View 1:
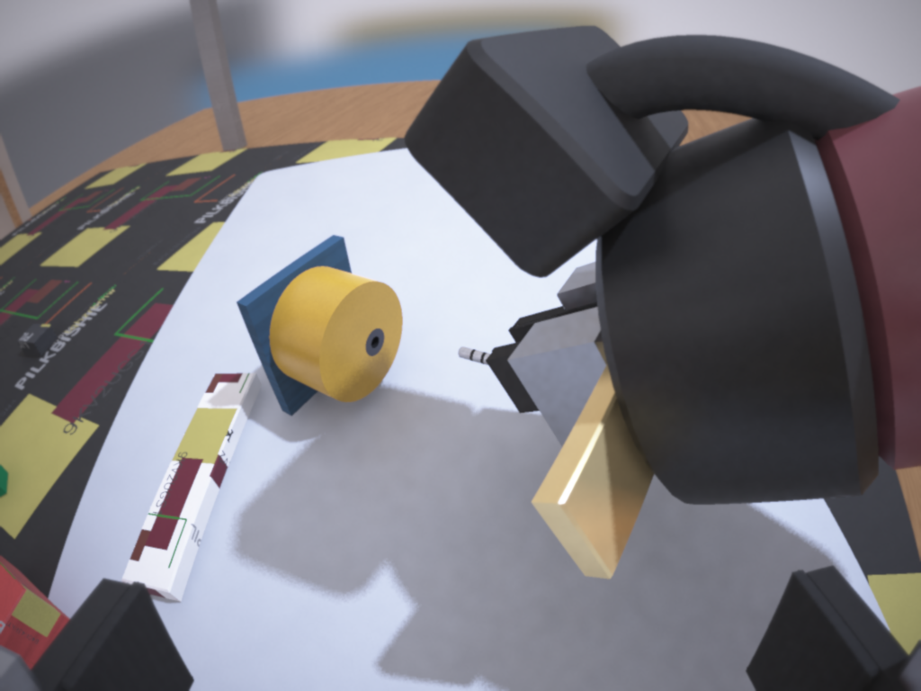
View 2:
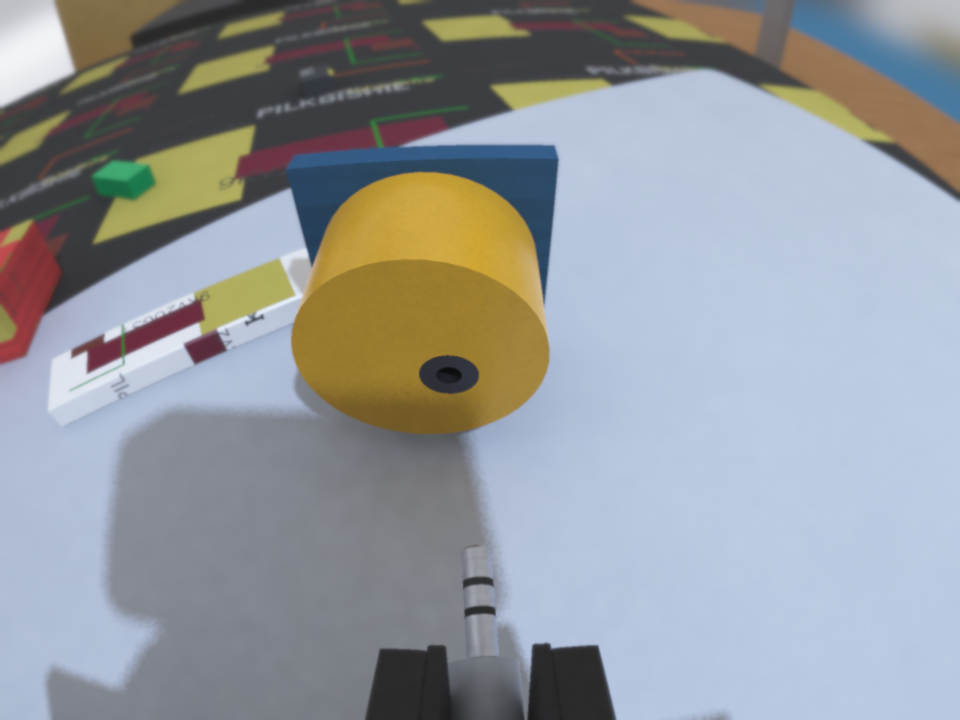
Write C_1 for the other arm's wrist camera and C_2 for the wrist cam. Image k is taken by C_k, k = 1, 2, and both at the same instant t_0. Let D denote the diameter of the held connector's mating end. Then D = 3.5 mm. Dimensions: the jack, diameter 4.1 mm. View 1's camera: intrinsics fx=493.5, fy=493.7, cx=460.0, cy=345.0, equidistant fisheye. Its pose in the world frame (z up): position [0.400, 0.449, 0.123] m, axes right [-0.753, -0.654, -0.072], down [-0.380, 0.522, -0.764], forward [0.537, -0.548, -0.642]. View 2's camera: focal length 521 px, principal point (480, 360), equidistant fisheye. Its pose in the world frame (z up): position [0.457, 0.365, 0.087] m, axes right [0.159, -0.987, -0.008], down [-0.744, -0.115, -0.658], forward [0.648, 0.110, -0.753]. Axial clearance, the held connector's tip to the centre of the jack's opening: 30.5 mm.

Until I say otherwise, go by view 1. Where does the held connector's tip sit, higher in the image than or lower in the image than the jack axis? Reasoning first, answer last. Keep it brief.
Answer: Leading end at (459, 351), jack at (375, 342)
Gap along the axis ≈ 30.5 mm
Pushed straight in, it lands at (380, 324)
Its miss has a component of 18.9 px toward the top of the picture
Scale that way ≈ 3.05 px/mm
Offset = 18.9 / 3.05 = 6.2 mm
=> higher

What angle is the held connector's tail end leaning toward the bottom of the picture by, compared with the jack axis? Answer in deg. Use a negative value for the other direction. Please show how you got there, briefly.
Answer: Leading end at (459, 351)
10 mm back along its center line: (490, 359)
If it were straight, that would be at (489, 361)
The difference has a component of 2.0 px toward the top of the picture
At about 3.46 px/mm, that's 2.0 / 3.46 = 0.6 mm
Its tail end leans asin(0.6 / 10) = 3° that way, so its leading end points toward the bottom of the picture
=> -3
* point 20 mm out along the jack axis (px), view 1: (424, 360)
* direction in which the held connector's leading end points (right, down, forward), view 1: [-0.88, -0.23, 0.42]
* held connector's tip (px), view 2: (475, 548)
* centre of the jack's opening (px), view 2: (449, 375)
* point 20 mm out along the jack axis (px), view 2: (445, 488)
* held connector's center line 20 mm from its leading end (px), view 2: (487, 715)
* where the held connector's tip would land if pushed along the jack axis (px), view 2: (475, 355)

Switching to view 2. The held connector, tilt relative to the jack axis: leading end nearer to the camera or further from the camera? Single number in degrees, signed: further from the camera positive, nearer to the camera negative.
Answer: 2

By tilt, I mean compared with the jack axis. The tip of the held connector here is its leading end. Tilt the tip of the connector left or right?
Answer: Right

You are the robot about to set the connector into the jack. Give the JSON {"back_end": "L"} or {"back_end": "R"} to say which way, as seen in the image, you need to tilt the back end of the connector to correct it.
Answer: {"back_end": "L"}
